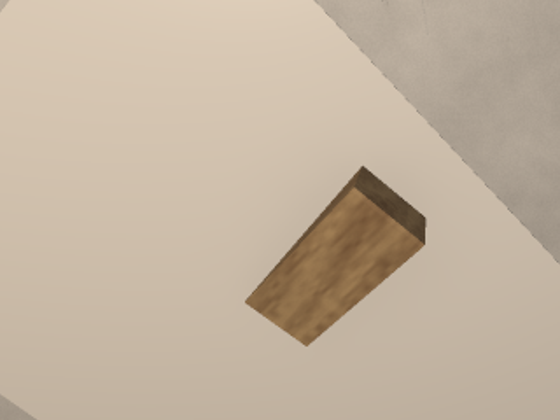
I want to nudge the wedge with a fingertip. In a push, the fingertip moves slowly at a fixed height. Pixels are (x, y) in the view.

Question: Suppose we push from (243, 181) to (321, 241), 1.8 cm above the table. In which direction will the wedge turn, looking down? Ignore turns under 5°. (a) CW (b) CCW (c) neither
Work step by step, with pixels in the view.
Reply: In the view, it goes mostly right.
The center of mass is at (346, 251). Projected to the push's height, it's at (344, 257).
The push's line passes through the center of mass.
Pushing right, through the center of mass, slides it with almost no turn.
Answer: c
